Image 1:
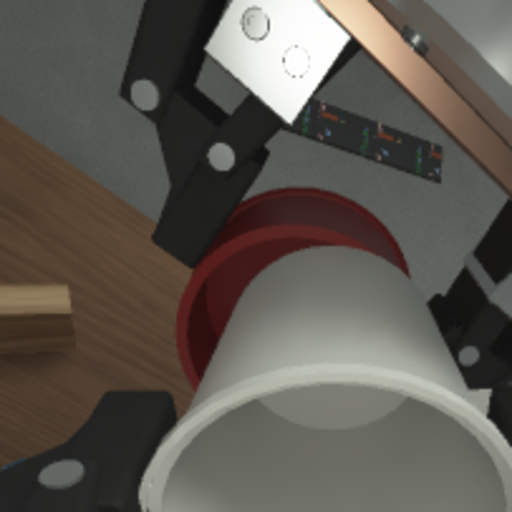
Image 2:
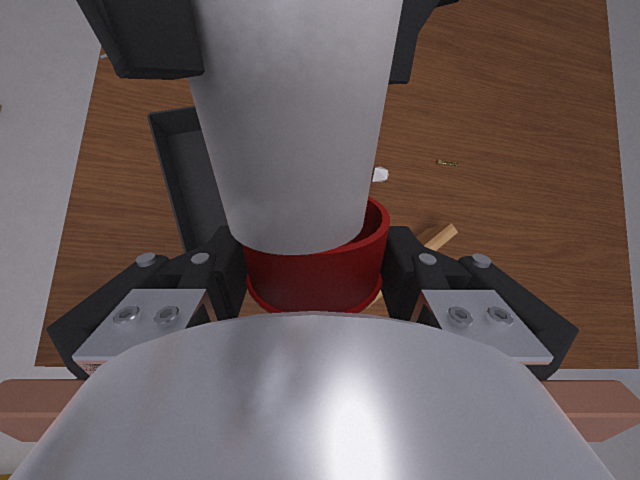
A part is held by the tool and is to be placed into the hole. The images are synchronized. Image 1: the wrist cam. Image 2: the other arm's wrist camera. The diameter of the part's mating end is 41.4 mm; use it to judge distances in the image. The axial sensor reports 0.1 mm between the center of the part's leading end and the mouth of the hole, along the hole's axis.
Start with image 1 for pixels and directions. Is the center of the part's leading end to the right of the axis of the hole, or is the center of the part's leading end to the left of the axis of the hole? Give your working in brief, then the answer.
Leading end at (332, 347), hole at (298, 347)
Gap along the axis ≈ 0.1 mm
Pushed straight in, it lands at (332, 347)
Its miss has a component of 33.8 px to the right
Scale that way ≈ 4.92 px/mm
Offset = 33.8 / 4.92 = 6.9 mm
Final answer: Right

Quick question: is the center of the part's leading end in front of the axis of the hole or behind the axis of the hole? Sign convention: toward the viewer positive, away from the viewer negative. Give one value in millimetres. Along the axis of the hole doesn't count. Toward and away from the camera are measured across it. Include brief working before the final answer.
Image 1: leading end at (332, 347), hole at (298, 347)
Image 2: leading end at (297, 216), hole at (314, 210)
Let g be the gap along the axis, d the offset away from image 1's camera, and s the offset to the right in image 1
s ≈ 6.9 mm
In image 1 it looks -0.8 mm out along the axis: 0.44 g + 0.89 d - 0.06 s = -0.8
In image 2 it looks -1.8 mm out along the axis: 0.9 g + 0.35 d - 0.25 s = -1.8
Solving: g = 0.1 mm, d = -0.5 mm
Final answer: +0.5

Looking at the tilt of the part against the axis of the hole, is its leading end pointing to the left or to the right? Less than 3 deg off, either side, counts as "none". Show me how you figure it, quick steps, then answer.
Leading end at (332, 347)
30 mm back along its center line: (333, 430)
If it were straight, that would be at (333, 430)
The difference has a component of 0.0 px to the left
At about 6.22 px/mm, that's 0.0 / 6.22 = 0.0 mm
Its rear end leans asin(0.0 / 30) = 0° that way
Final answer: none
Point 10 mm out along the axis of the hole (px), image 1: (296, 371)
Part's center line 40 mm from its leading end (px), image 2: (290, 55)
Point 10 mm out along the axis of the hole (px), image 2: (314, 181)
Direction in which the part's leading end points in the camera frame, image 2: [0.00, 0.84, 0.54]
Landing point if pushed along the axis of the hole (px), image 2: (297, 216)

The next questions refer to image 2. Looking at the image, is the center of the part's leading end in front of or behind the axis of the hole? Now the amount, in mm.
In front, 4.2 mm

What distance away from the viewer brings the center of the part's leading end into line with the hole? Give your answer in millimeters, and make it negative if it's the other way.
+4.2
